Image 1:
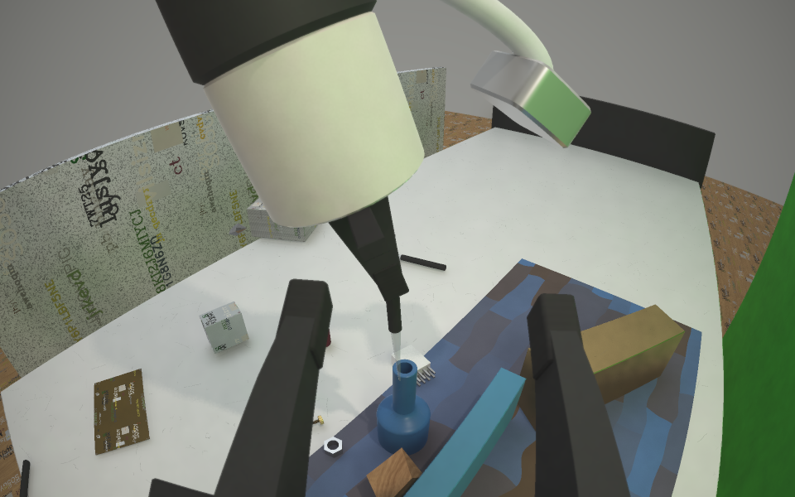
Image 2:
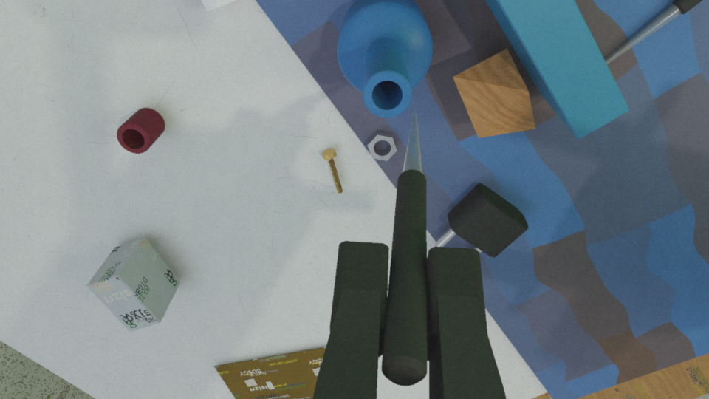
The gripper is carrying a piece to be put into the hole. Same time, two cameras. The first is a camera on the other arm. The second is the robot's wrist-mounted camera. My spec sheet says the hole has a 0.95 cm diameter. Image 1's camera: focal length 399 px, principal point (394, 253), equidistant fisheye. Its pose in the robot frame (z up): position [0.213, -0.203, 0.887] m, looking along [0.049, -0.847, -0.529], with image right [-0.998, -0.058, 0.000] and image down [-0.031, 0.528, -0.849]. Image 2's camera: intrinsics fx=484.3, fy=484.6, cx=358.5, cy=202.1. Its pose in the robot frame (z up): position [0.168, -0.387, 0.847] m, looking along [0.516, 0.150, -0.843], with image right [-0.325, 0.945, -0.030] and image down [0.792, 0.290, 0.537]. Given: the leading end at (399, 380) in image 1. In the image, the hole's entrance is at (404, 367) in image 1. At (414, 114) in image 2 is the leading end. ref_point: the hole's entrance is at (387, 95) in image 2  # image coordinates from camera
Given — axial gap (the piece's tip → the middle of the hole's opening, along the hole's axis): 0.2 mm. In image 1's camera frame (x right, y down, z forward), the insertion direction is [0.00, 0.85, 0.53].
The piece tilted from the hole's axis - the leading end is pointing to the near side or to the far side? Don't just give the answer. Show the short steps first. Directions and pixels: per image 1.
Leading end at (399, 380)
50 mm back along its center line: (393, 313)
If it were straight, that would be at (400, 316)
The difference has a component of 4.1 px to the far side
At about 1.28 px/mm, that's 4.1 / 1.28 = 3.2 mm
Its tail end leans asin(3.2 / 50) = 4° that way, so its leading end points to the near side
Answer: Near side
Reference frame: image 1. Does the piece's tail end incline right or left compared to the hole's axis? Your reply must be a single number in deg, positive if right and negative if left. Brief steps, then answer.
Leading end at (399, 380)
50 mm back along its center line: (393, 313)
If it were straight, that would be at (400, 316)
The difference has a component of 6.7 px left
At about 1.96 px/mm, that's 6.7 / 1.96 = 3.4 mm
Its tail end leans asin(3.4 / 50) = 4° that way, so its leading end points right
Answer: -4
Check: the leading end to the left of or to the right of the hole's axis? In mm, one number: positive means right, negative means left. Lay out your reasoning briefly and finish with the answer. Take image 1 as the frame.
Leading end at (399, 380), hole at (404, 367)
Gap along the axis ≈ 0.2 mm
Pushed straight in, it lands at (399, 380)
Its miss has a component of 5.0 px left
Scale that way ≈ 1.67 px/mm
Offset = 5.0 / 1.67 = 3.0 mm
Answer: -3.0
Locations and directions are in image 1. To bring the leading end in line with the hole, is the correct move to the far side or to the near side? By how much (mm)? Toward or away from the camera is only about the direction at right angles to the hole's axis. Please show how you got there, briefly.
Image 1: leading end at (399, 380), hole at (404, 367)
Image 2: leading end at (414, 114), hole at (387, 95)
Let g be the gap along the axis, d the offset away from image 1's camera, and s the offset to the right in image 1
s ≈ -3.0 mm
In image 1 it looks -7.5 mm out along the axis: 0.66 g + 0.75 d + 0.01 s = -7.5
In image 2 it looks 8.3 mm across the axis (right is positive): -0.93 d + 0.38 s = 8.3
Solving: g = 0.2 mm, d = -10.2 mm
Answer: 10.2 mm to the far side
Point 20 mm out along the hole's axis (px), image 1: (405, 344)
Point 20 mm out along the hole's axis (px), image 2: (388, 121)
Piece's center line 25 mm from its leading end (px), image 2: (413, 153)
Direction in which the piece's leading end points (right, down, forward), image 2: [0.11, -0.57, 0.81]
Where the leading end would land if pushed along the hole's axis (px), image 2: (414, 113)
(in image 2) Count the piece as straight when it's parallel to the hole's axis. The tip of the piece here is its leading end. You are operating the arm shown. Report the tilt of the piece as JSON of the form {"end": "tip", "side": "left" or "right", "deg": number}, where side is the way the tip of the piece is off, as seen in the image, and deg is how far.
{"end": "tip", "side": "right", "deg": 5}
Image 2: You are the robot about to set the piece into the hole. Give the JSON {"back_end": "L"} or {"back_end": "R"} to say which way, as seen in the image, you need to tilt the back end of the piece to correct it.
{"back_end": "R"}
